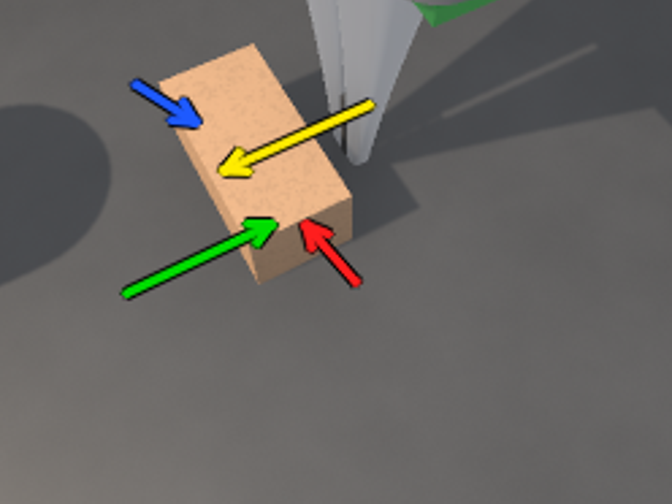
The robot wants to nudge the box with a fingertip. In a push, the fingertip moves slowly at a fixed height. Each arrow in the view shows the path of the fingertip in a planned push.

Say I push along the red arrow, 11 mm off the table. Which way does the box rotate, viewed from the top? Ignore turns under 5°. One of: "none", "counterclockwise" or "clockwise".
none
